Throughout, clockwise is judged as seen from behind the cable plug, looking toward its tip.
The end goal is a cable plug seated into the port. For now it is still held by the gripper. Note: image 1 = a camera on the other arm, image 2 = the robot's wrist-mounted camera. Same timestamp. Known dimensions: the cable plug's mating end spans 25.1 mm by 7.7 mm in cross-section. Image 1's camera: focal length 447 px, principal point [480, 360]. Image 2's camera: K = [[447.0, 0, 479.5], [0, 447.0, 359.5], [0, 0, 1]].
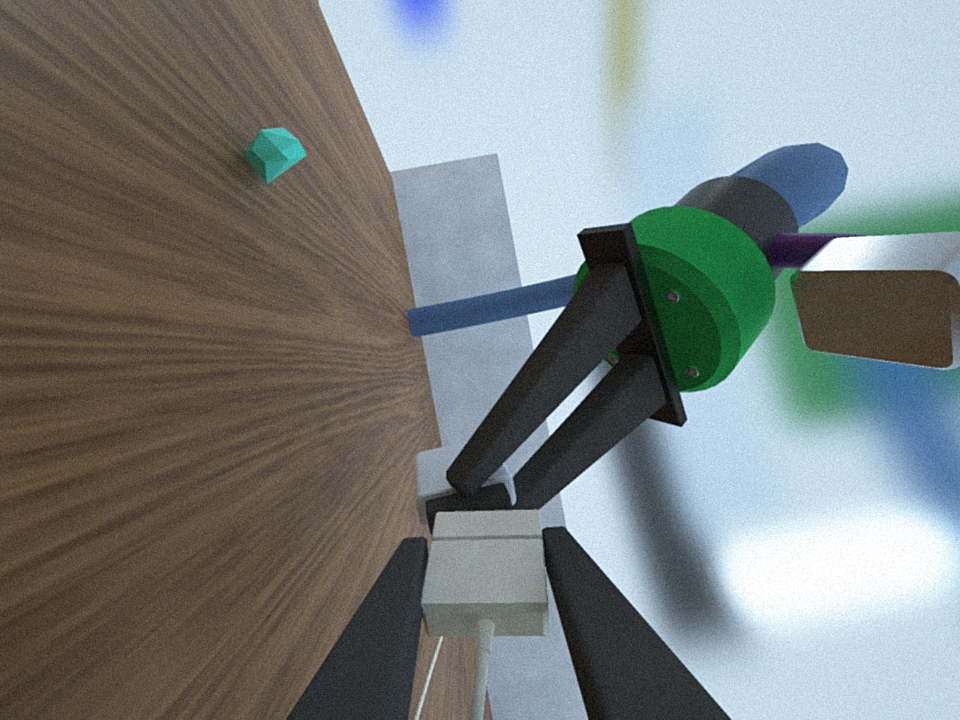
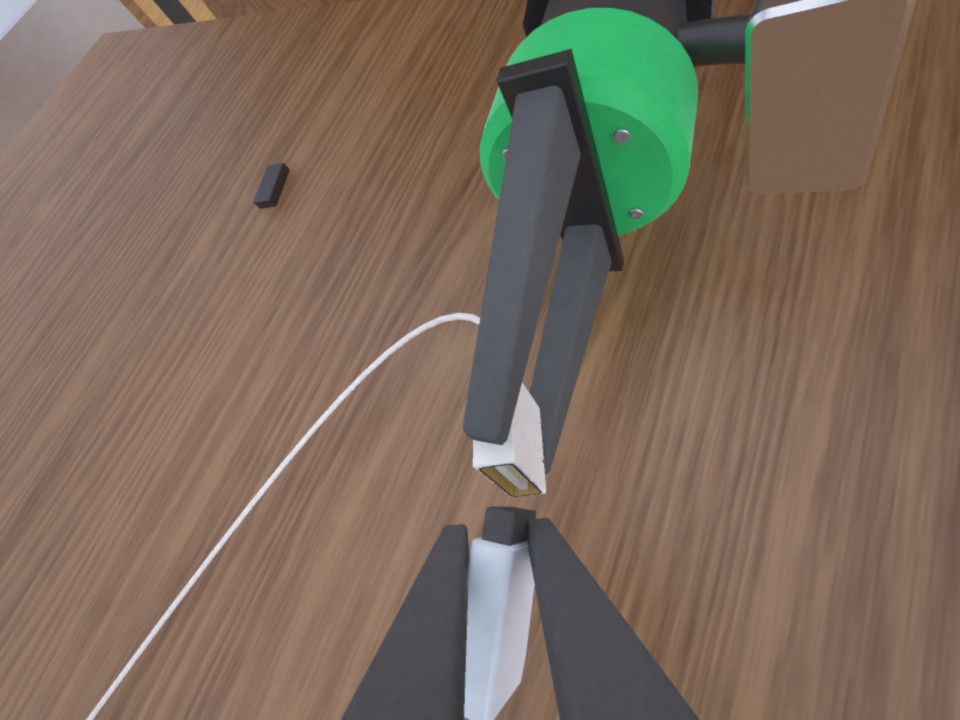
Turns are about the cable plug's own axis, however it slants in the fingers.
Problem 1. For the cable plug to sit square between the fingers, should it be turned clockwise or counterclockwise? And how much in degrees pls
18° clockwise
